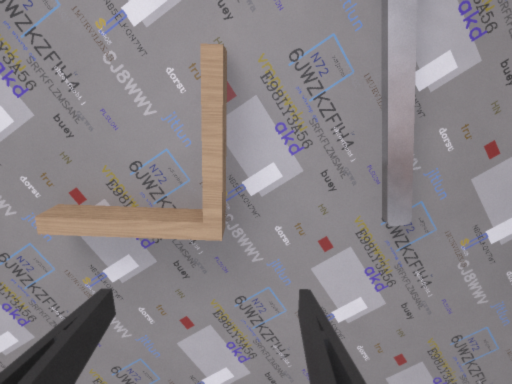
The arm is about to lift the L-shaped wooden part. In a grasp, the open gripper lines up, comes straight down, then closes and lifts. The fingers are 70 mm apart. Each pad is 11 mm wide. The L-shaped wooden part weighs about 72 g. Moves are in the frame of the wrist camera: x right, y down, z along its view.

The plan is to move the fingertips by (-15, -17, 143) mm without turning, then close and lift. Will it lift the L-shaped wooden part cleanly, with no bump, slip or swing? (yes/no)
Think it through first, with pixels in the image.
Open fingertips: (175, 221) and (257, 221)
Their height above the table: 9 mm
Way in: a finger hits the L-shaped wooden part at (162, 224).
Answer: no
